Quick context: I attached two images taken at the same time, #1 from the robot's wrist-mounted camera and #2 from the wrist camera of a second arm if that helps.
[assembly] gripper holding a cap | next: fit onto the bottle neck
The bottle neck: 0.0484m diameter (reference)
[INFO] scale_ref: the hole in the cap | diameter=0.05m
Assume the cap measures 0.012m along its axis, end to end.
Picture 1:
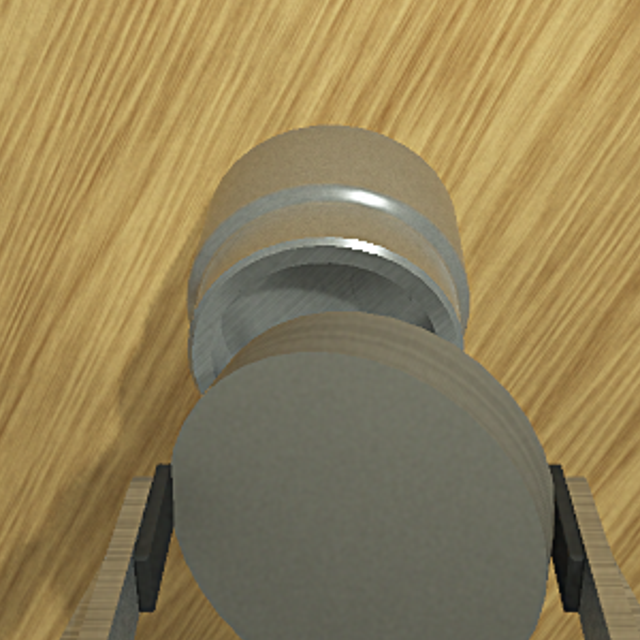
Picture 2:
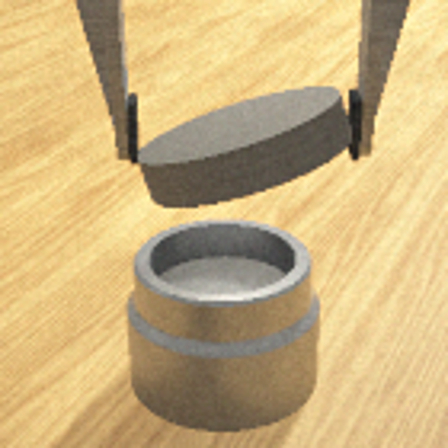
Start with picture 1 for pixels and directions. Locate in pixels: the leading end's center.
[370, 479]
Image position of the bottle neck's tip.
[325, 359]
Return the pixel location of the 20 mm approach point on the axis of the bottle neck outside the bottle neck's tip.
[321, 447]
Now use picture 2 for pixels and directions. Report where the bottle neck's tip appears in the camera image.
[222, 256]
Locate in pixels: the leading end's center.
[250, 165]
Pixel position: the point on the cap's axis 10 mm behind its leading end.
[238, 128]
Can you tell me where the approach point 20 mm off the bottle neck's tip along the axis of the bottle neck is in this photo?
[221, 188]
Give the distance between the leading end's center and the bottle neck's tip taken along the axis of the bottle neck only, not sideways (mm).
26.2 mm
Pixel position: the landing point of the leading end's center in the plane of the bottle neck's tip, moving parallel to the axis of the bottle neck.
[250, 255]
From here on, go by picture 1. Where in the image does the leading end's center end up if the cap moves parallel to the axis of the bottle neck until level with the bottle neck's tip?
[368, 359]
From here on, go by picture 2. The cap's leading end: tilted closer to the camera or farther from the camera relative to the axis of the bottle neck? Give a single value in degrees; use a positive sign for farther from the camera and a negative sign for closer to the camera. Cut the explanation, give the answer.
-8
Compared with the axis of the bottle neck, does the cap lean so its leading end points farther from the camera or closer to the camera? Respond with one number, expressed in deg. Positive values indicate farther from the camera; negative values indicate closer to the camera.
-8
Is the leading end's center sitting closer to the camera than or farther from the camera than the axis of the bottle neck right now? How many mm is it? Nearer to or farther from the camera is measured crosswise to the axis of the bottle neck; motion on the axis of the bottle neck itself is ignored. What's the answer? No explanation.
farther, 0.4 mm
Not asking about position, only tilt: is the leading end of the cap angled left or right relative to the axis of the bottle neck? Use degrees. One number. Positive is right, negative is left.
17
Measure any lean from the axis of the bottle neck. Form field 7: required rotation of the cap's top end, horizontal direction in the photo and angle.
Right, 17°
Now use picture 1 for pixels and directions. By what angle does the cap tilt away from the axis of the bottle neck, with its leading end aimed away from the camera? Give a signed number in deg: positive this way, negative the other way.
8
